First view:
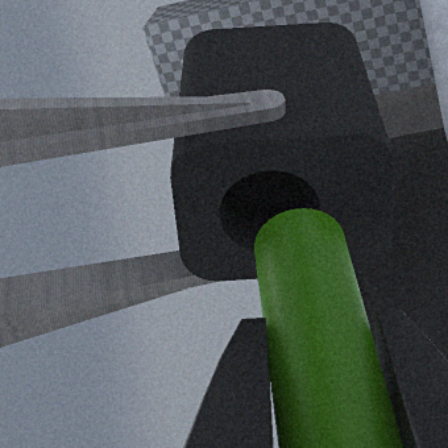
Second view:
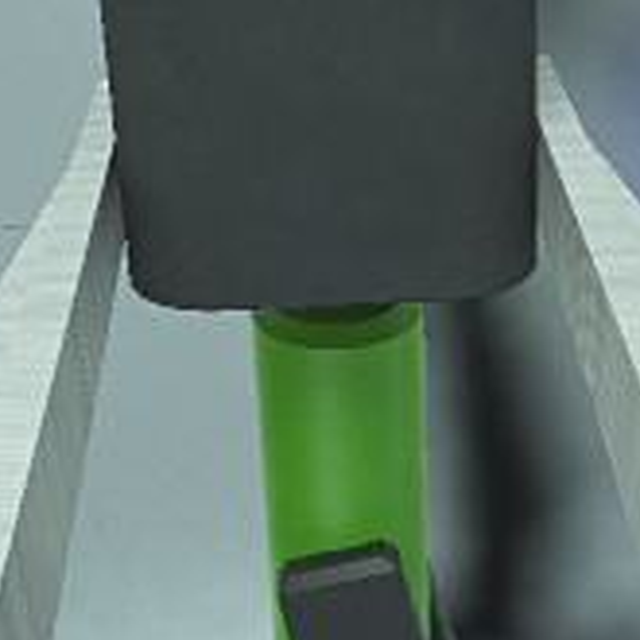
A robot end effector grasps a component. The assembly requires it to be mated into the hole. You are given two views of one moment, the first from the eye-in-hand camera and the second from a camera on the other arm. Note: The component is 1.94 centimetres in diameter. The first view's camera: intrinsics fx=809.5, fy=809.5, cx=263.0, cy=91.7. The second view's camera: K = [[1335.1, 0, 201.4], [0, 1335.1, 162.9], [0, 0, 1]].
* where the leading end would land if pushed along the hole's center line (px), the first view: (294, 209)
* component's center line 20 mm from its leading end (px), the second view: (342, 441)
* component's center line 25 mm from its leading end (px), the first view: (315, 323)

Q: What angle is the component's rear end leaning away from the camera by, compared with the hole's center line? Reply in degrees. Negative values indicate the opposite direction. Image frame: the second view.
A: 3

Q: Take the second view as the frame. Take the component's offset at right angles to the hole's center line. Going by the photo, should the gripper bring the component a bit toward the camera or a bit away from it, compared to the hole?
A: A bit toward the camera, 6 mm.

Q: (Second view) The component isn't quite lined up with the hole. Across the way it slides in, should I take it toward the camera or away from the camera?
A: toward
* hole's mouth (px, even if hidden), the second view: (325, 220)
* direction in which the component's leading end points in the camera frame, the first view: [-0.09, -0.48, 0.87]
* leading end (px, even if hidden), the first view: (298, 239)
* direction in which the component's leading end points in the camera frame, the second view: [-0.08, -0.93, -0.37]
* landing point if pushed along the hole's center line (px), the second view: (330, 201)
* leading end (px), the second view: (335, 290)
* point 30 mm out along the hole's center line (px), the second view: (339, 467)
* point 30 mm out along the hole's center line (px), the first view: (277, 306)
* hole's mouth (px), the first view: (270, 213)

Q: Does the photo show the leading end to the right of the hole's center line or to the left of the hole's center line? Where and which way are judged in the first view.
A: right

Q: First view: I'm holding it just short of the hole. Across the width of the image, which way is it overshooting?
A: To the right.

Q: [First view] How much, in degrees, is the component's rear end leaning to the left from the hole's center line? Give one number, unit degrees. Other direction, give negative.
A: -3

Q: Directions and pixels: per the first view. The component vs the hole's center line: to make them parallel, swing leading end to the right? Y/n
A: yes
